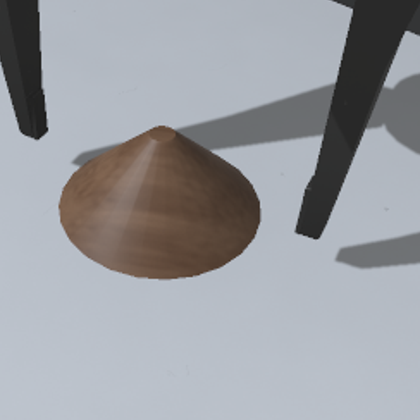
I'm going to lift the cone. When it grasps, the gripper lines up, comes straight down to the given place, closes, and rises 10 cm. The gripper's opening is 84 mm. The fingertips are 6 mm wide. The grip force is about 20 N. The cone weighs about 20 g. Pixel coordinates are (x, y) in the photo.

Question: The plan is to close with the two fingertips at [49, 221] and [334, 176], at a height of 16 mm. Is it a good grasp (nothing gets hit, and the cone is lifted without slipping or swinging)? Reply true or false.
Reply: false
